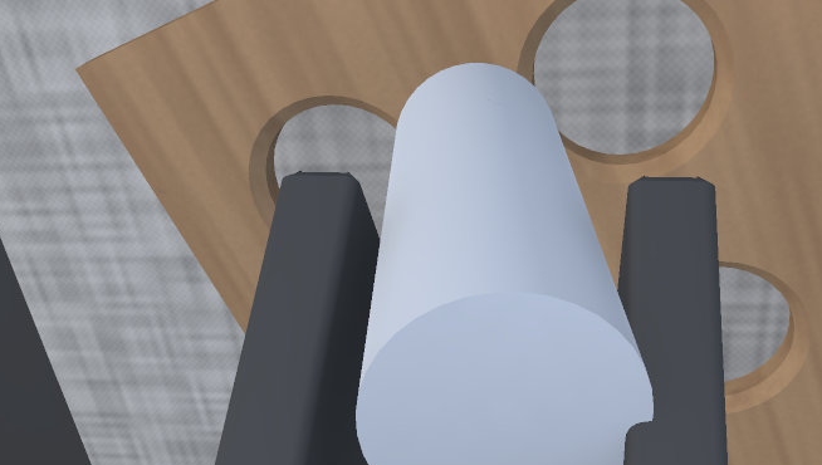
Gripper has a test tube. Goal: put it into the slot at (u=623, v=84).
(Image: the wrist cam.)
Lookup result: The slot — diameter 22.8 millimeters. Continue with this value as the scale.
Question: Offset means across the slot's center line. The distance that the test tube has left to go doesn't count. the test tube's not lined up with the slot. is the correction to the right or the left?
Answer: to the right
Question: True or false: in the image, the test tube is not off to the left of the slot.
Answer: False
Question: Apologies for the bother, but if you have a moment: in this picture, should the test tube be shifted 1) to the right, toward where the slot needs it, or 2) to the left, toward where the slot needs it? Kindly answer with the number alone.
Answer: 1
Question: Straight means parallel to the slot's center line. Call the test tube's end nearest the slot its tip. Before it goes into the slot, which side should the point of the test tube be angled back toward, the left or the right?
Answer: It should be angled back toward the right.
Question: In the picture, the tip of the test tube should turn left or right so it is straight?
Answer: right
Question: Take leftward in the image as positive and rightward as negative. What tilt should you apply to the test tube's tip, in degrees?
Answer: -9°
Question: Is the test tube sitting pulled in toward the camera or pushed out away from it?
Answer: Pushed out away from the camera, 6.7 mm.
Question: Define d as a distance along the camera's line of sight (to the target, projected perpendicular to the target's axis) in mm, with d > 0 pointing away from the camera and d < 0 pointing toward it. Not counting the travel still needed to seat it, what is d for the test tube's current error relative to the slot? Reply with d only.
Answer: 6.7
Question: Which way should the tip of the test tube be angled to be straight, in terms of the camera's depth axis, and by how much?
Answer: Toward the camera, 3°
